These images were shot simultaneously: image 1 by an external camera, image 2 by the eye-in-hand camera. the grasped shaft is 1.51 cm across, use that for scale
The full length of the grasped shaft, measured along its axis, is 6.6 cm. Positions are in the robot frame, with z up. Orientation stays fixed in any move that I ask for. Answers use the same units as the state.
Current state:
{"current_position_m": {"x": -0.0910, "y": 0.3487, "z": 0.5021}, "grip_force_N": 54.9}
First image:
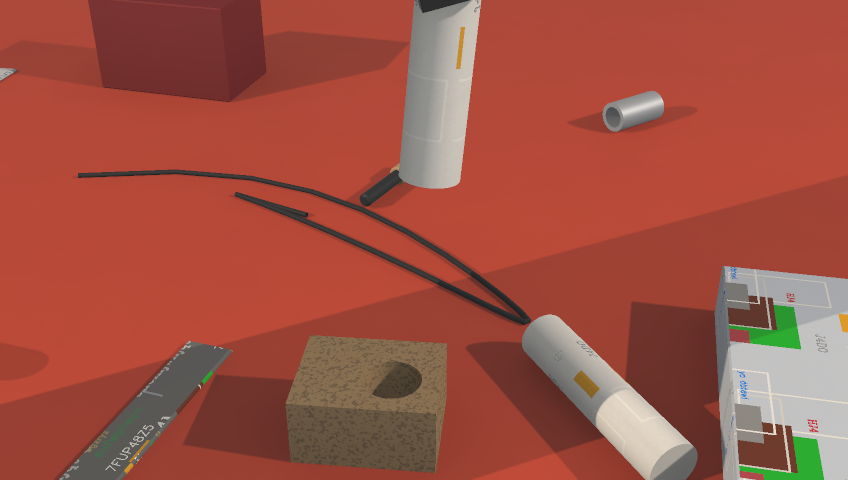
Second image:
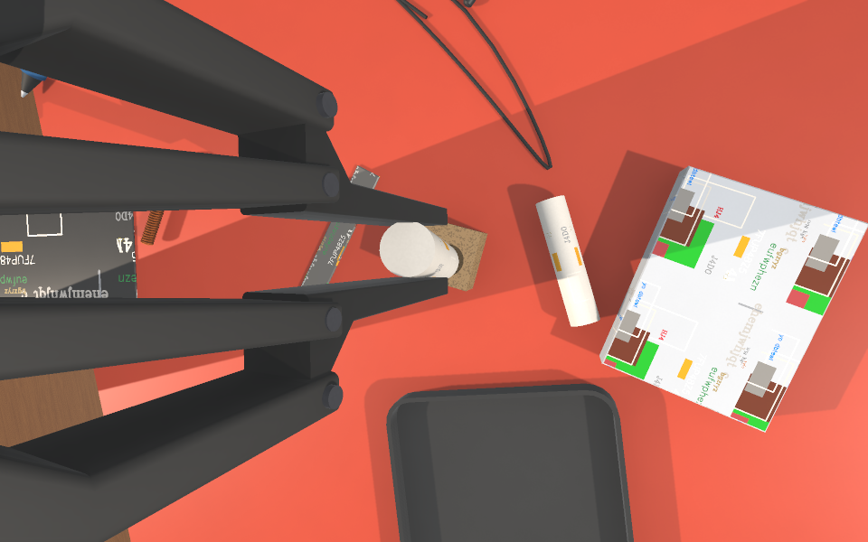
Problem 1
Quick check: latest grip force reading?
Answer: 54.9 N
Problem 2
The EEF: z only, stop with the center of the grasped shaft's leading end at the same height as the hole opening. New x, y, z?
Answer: {"x": -0.0910, "y": 0.3487, "z": 0.4419}
